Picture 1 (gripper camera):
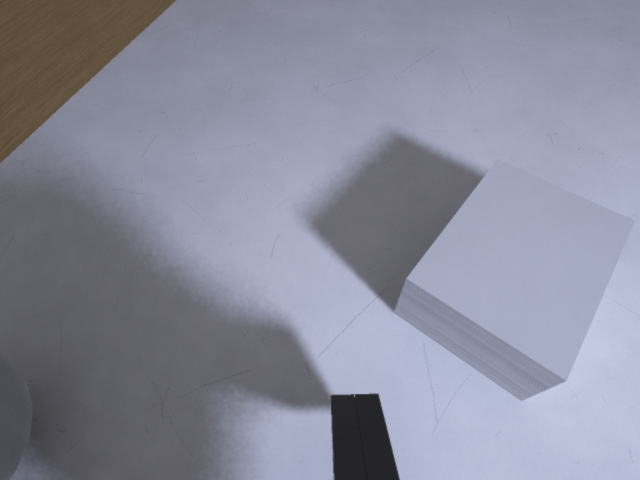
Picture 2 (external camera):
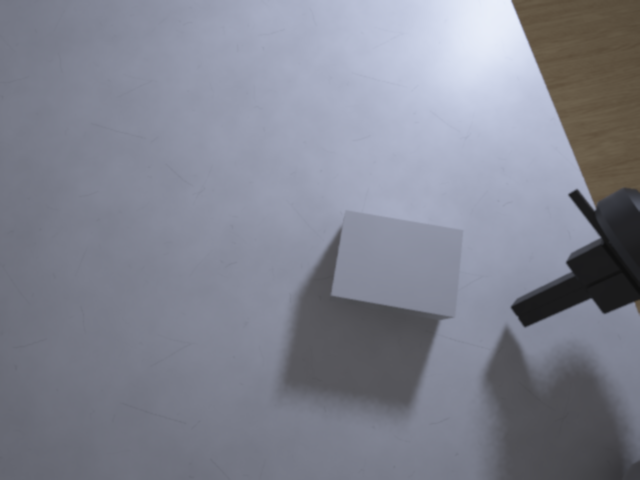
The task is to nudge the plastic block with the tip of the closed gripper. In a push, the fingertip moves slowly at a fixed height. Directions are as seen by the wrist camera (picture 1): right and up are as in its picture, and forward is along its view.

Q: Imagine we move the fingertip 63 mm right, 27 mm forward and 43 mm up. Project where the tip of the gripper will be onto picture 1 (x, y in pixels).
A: (489, 293)

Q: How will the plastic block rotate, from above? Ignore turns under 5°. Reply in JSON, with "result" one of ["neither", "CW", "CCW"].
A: {"result": "neither"}

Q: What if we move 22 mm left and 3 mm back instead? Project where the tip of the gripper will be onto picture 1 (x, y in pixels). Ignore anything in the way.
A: (295, 422)

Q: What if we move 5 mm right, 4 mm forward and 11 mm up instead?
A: (366, 384)
